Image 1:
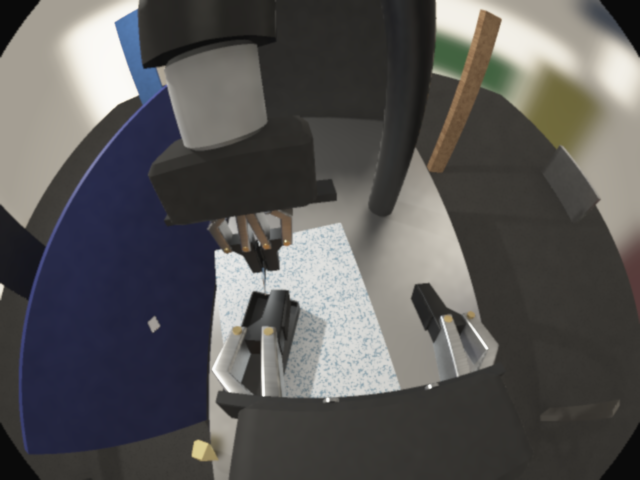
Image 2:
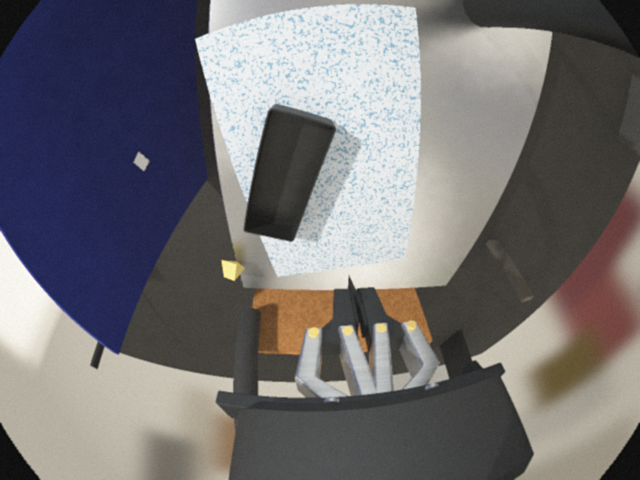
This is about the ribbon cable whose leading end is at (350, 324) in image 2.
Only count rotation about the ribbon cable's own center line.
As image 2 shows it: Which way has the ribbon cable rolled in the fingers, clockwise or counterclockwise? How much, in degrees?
Counterclockwise, 8.8 degrees
